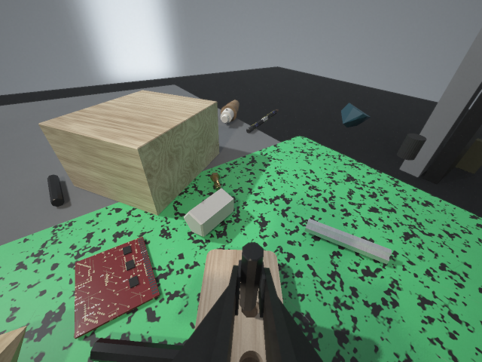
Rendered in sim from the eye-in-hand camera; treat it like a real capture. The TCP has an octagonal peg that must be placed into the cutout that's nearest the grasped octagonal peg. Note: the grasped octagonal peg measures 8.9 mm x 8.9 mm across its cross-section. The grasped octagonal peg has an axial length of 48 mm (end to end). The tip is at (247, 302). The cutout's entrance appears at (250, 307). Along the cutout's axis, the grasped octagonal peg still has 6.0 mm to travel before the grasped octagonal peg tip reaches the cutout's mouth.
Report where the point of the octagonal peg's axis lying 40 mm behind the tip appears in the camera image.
(251, 261)
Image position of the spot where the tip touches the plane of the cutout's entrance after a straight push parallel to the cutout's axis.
(247, 307)
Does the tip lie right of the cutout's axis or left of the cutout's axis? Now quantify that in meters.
Left, 0.0018 m
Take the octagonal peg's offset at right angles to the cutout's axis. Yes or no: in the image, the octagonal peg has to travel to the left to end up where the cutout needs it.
No
